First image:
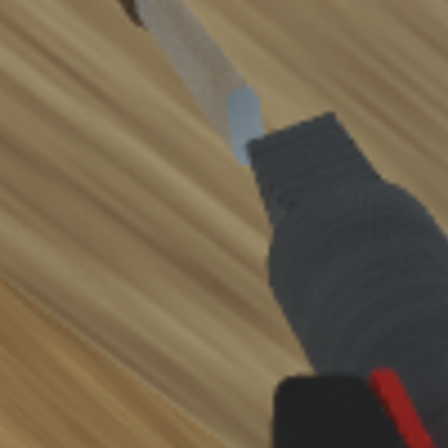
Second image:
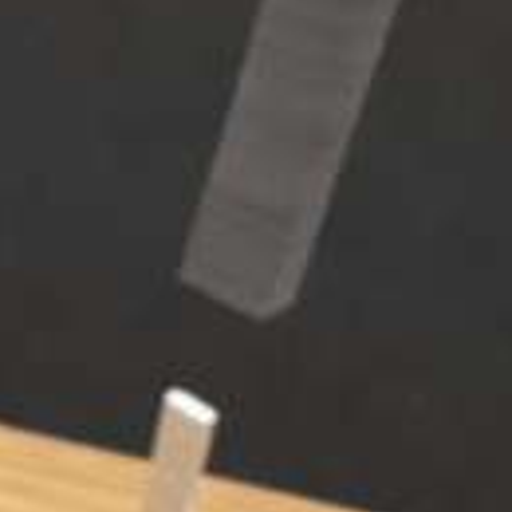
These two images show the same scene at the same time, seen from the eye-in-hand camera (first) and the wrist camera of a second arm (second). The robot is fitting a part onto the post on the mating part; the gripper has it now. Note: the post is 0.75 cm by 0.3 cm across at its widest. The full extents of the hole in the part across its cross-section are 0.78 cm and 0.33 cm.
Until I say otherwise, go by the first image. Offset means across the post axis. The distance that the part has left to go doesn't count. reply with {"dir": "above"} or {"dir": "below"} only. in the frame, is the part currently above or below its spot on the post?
{"dir": "below"}
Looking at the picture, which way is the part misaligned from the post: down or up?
Down
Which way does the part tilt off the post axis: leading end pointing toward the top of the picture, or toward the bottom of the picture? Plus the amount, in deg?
4.2 deg up
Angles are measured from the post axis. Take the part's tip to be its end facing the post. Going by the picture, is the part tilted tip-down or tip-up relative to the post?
tip-up
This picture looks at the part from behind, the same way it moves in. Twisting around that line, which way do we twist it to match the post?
Clockwise.
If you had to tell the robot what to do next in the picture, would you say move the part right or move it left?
I'd say move it left.
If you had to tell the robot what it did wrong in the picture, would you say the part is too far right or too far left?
I'd say it's too far right.
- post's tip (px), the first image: (246, 127)
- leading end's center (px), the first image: (308, 190)
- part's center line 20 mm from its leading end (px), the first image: (369, 285)
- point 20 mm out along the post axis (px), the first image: (292, 190)
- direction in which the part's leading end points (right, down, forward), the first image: [-0.06, -0.35, 0.94]
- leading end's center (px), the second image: (235, 290)
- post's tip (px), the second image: (190, 406)
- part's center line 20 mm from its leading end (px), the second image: (282, 146)
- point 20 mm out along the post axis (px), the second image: (222, 271)
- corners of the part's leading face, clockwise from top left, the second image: (176, 278), (210, 260), (293, 302), (260, 322)
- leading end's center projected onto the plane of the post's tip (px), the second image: (206, 407)
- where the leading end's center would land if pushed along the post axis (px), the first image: (267, 136)
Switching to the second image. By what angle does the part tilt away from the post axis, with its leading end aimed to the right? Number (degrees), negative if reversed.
-3.6
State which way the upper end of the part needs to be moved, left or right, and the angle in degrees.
Left, 3.6 degrees
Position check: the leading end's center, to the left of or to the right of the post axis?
right
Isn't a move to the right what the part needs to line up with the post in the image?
No
